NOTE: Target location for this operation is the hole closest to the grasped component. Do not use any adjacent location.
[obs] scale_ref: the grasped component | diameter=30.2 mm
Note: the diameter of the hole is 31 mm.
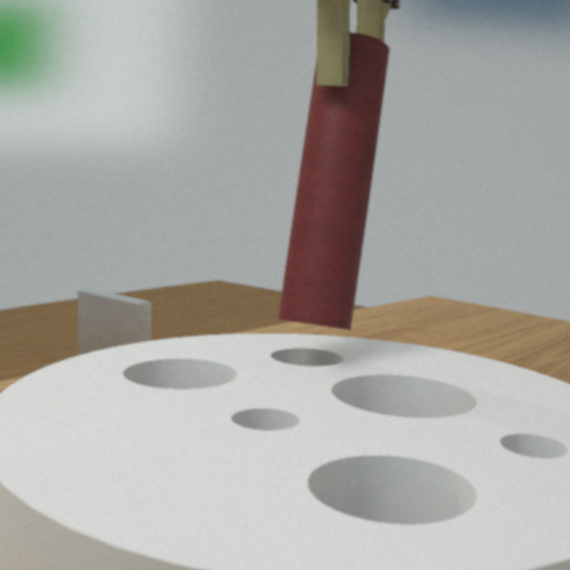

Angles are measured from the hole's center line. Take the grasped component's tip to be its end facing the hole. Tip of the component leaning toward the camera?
Yes
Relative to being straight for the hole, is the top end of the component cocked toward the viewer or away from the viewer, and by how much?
Away from the viewer, 12°
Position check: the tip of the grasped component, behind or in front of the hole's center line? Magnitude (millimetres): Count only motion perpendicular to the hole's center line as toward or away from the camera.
Unclear from this view: probably between 6.0 mm in front and 4.0 mm behind. A closer look or another angle would help.
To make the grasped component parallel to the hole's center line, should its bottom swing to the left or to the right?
Right
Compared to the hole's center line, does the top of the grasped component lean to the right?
Yes
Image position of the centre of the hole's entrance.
[307, 356]
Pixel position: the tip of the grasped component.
[314, 324]
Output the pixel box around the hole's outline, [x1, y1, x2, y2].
[270, 348, 344, 366]
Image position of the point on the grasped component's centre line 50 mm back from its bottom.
[331, 204]
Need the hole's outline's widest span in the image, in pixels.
74 px
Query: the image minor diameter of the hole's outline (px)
18 px
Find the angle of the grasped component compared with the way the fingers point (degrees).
16 deg
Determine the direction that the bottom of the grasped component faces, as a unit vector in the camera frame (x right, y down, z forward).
[-0.14, 0.99, 0.07]
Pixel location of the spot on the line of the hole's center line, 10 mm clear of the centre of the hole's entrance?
[308, 333]
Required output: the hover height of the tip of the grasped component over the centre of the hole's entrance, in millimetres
14.7 mm
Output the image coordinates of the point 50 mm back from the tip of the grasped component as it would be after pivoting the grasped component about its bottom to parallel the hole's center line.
[321, 201]
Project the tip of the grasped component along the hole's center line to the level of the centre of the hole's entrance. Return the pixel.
[312, 359]
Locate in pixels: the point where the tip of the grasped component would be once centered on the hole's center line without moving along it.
[309, 322]
